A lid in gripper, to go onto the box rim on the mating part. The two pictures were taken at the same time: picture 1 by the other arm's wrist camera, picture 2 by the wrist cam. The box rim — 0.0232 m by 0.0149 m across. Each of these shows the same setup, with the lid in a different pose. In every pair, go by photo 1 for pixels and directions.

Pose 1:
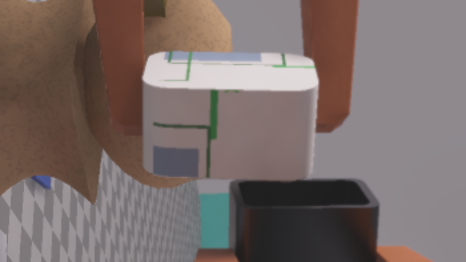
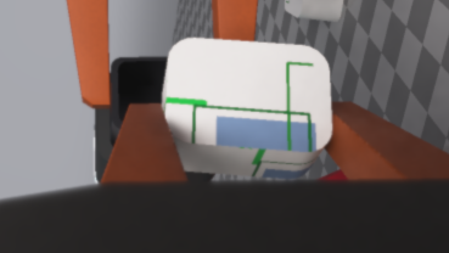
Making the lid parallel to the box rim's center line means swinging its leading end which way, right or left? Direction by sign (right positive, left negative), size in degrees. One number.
1
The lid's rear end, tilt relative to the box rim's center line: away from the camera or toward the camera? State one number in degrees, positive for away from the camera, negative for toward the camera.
-6
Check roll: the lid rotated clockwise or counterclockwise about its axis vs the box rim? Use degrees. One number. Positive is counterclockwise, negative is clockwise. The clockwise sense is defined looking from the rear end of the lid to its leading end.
-5
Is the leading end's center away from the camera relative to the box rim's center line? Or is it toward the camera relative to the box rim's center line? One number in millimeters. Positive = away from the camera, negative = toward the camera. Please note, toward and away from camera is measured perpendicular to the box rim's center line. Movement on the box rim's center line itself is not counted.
6
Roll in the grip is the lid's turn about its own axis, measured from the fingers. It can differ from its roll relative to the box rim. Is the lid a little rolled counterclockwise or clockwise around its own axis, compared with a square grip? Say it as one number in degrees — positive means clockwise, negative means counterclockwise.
5

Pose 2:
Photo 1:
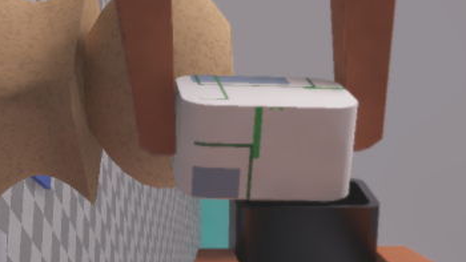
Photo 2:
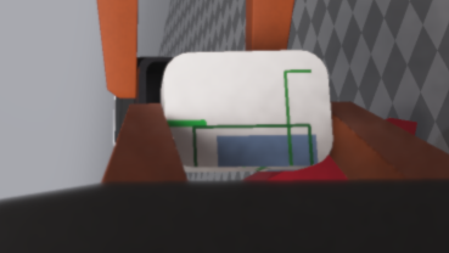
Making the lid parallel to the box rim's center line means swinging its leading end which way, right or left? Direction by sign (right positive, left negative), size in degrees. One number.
3
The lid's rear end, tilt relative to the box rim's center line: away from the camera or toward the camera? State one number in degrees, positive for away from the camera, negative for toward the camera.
-1
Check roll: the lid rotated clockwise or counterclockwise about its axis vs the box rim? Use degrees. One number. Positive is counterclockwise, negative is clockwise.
2
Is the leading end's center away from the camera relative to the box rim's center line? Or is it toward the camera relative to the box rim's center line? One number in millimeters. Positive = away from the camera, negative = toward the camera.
3
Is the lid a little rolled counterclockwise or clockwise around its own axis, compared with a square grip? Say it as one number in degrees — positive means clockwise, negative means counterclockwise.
0

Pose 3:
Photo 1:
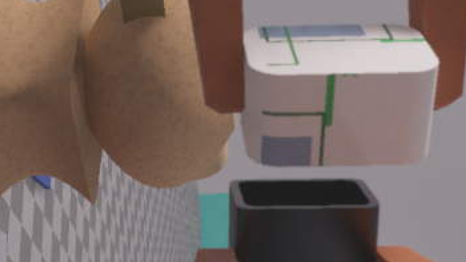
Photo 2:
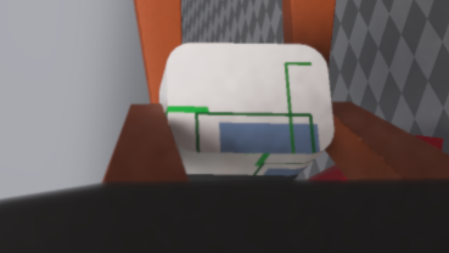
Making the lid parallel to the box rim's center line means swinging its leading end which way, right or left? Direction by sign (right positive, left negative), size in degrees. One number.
1
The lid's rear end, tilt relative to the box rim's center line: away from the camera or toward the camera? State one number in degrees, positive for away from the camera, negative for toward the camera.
-11
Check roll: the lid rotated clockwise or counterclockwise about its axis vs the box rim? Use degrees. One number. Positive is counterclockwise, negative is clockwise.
-1
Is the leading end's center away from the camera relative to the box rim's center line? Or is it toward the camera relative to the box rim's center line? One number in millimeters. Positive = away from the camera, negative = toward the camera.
0
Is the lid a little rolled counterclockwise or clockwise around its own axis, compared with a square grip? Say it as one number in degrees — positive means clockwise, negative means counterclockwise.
1

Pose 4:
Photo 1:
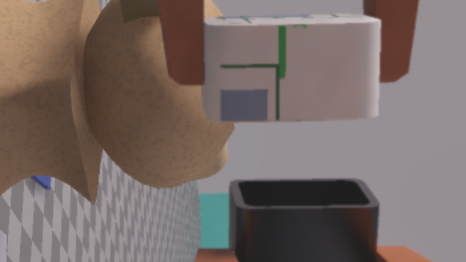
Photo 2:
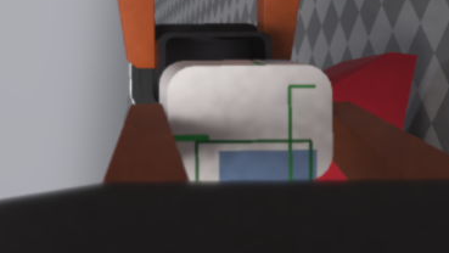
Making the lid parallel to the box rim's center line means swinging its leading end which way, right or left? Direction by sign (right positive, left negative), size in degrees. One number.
-1
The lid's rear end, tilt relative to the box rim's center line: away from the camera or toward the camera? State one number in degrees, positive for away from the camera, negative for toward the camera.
5
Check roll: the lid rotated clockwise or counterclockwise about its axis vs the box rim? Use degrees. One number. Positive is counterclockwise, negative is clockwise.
0
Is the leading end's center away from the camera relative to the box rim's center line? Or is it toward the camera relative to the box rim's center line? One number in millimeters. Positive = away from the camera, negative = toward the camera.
8
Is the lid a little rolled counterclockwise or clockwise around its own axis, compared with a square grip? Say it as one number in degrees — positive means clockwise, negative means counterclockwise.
0
